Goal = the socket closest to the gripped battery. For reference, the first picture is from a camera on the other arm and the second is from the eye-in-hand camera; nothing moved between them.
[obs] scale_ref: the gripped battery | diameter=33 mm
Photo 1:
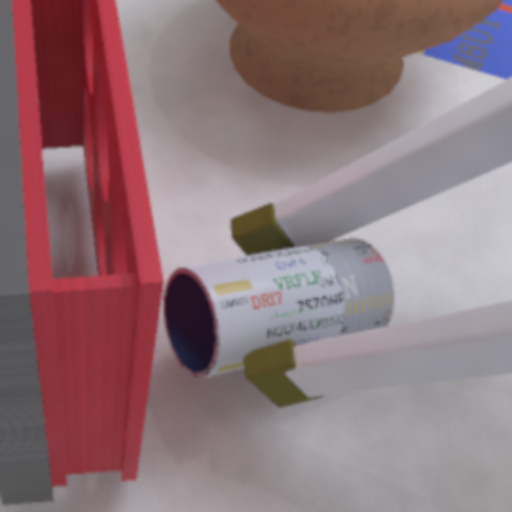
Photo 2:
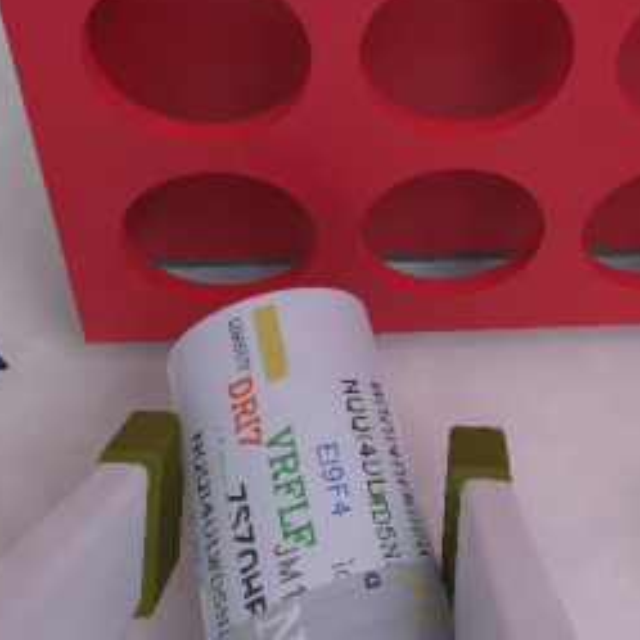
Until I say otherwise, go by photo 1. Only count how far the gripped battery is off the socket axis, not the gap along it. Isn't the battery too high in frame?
Yes
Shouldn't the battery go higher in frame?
No
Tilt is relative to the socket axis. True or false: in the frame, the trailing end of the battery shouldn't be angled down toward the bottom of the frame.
False
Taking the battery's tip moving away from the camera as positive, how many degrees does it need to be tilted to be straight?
18°
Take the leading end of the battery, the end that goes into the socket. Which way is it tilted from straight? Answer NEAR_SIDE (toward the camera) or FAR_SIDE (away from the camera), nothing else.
NEAR_SIDE
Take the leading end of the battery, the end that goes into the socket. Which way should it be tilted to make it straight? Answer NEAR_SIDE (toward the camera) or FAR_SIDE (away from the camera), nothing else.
FAR_SIDE
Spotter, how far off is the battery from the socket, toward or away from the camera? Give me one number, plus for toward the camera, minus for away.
-7.9 mm
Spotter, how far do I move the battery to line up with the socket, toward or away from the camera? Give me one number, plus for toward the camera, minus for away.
+7.9 mm
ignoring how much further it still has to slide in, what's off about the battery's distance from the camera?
it's too far
